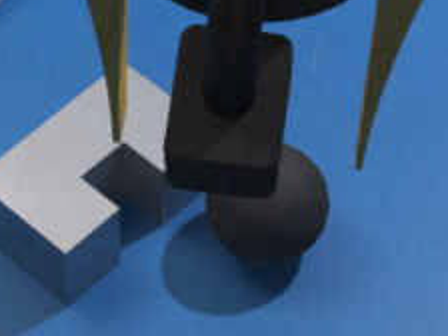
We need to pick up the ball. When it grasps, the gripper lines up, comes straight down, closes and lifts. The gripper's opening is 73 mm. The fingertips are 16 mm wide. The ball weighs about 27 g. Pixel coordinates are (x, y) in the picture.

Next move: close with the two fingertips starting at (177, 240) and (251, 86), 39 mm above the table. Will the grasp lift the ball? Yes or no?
No
